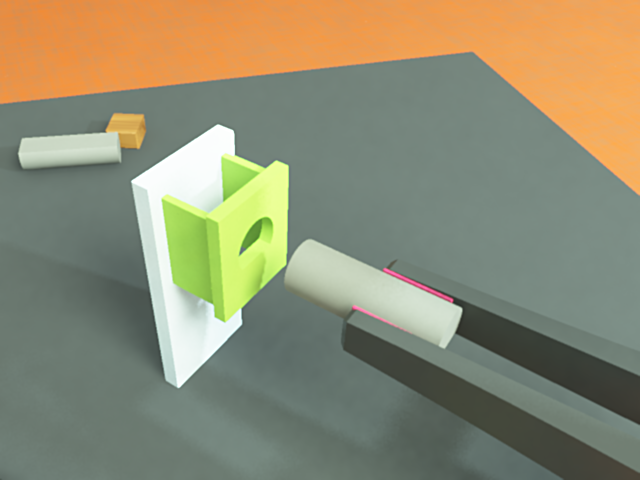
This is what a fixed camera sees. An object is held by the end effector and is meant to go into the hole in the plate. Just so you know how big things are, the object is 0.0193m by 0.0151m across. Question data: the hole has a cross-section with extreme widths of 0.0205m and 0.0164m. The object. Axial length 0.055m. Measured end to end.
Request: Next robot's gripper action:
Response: It's lined up and straight, so push it straight in.
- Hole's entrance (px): (256, 243)
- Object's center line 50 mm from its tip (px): (434, 329)
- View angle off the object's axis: 67.4°
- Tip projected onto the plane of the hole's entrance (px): (256, 244)
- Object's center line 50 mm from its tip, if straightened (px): (434, 329)
